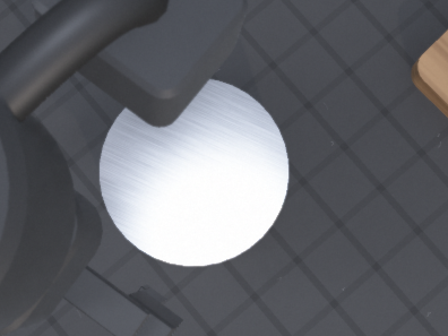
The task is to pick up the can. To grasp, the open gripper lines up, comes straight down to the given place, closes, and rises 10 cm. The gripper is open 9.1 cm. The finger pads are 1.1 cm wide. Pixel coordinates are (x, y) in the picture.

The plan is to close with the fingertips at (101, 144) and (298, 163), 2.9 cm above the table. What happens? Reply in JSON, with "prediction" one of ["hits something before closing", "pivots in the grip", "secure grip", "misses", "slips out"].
{"prediction": "secure grip"}
